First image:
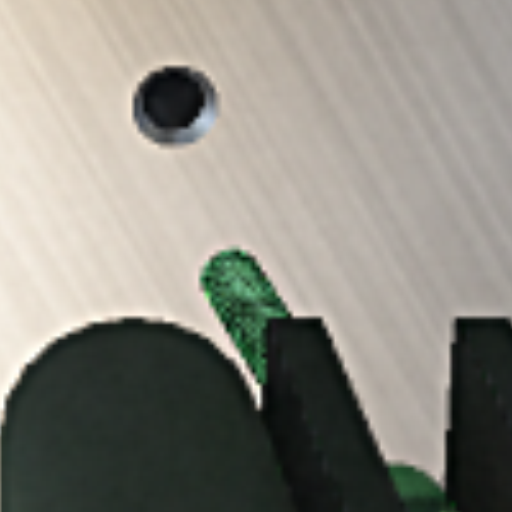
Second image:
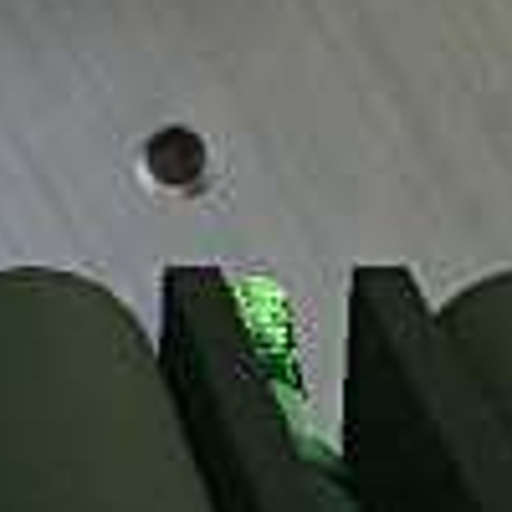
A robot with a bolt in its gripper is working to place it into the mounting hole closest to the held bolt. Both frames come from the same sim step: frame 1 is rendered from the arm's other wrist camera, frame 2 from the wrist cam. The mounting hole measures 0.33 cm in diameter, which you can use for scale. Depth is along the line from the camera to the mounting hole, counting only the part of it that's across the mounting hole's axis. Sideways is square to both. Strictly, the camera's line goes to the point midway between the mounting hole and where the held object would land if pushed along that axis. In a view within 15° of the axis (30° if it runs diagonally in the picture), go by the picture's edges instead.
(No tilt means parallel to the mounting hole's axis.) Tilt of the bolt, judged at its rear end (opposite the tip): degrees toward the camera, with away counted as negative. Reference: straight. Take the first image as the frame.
-7°
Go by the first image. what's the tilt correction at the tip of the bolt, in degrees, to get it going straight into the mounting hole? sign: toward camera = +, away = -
-7°
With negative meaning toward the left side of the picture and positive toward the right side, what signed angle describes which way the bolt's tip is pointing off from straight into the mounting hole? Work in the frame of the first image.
-6°
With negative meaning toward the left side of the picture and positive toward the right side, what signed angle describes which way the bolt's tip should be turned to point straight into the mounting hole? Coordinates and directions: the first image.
+6°
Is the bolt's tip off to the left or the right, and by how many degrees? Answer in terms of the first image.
The left, 6°
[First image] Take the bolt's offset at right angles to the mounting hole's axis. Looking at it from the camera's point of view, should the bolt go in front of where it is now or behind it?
front
